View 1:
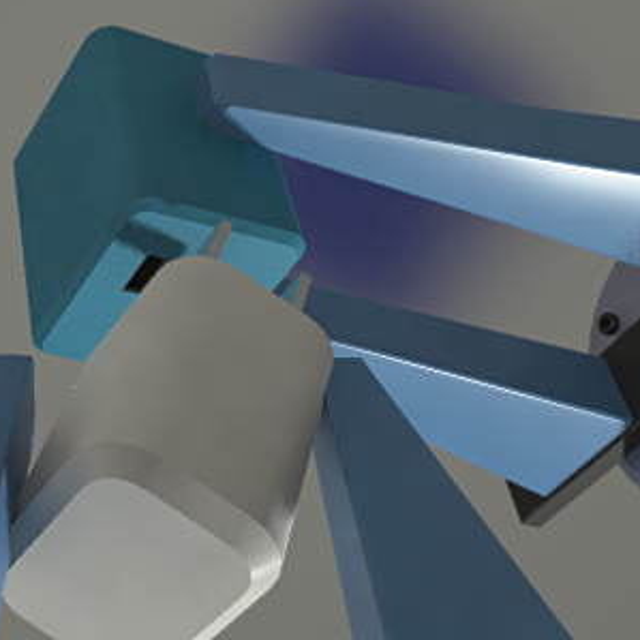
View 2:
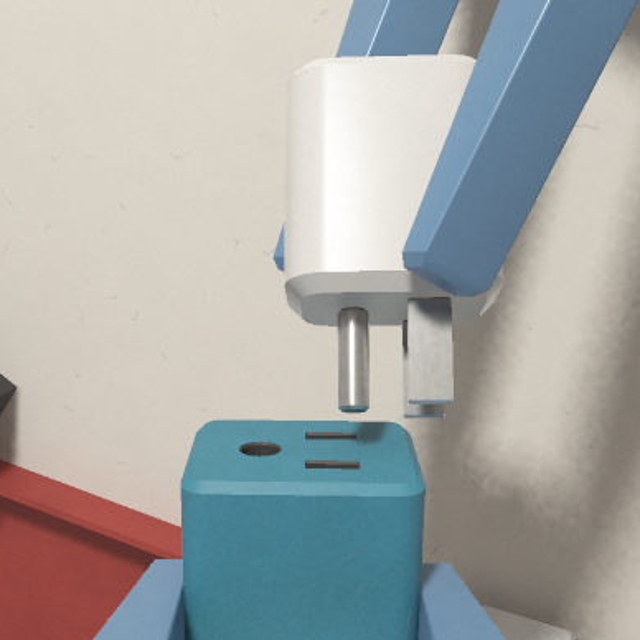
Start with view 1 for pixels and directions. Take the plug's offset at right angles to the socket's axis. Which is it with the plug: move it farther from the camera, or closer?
Move it farther from the camera, 10.2 mm.
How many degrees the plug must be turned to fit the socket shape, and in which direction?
2° counterclockwise
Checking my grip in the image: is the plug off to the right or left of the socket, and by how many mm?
Right, 10.0 mm
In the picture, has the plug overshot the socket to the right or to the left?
It has overshot to the right.
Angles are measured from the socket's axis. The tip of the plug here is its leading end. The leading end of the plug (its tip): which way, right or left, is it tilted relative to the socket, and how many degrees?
Right, 22°
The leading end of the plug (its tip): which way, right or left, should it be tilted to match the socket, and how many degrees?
Left, 22°
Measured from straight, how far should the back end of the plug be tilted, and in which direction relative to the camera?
18°, away from the camera
